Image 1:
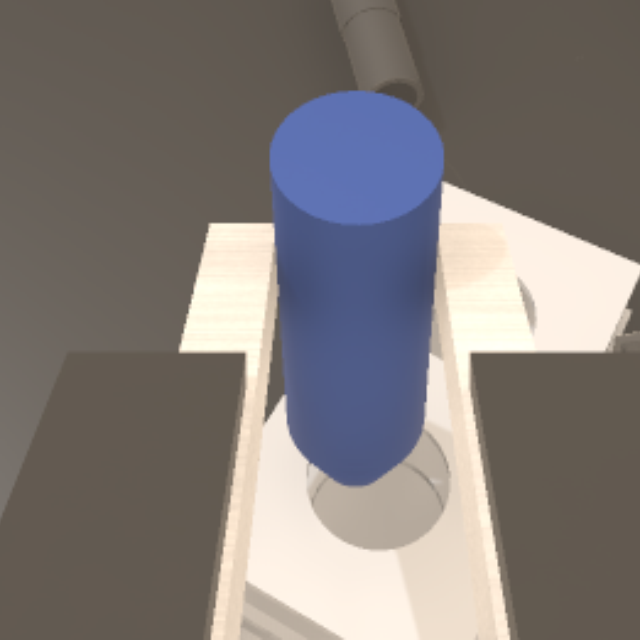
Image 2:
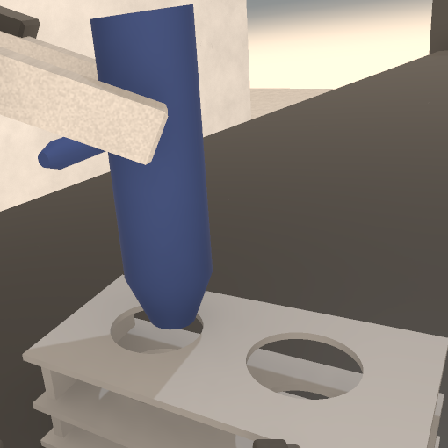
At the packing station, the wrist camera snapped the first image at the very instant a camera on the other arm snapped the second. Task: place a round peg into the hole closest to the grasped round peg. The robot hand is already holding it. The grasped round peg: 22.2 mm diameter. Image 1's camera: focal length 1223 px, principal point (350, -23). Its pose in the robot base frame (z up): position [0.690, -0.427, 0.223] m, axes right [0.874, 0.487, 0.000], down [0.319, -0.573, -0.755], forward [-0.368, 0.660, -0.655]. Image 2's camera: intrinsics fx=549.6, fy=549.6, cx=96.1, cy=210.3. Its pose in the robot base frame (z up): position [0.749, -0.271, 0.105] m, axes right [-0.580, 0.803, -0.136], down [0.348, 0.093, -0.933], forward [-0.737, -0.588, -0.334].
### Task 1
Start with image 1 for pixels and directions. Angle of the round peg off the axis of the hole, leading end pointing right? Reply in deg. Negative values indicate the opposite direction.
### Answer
0
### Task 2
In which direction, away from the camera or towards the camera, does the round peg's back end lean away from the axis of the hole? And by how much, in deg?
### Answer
0°
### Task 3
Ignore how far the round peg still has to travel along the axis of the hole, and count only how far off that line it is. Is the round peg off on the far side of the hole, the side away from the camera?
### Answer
Yes
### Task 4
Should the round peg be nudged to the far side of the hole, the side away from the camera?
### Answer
No
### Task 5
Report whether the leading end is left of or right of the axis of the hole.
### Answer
left
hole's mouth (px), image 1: (378, 477)
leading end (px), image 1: (355, 452)
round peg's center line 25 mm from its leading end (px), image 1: (355, 371)
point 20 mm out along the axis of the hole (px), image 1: (380, 414)
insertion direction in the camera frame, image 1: [0.00, 0.76, 0.66]
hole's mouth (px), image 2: (156, 326)
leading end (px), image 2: (172, 317)
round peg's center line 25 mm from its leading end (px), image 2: (163, 228)
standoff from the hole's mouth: 0.2 mm
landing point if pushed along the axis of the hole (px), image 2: (172, 317)
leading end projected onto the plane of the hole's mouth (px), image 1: (355, 453)
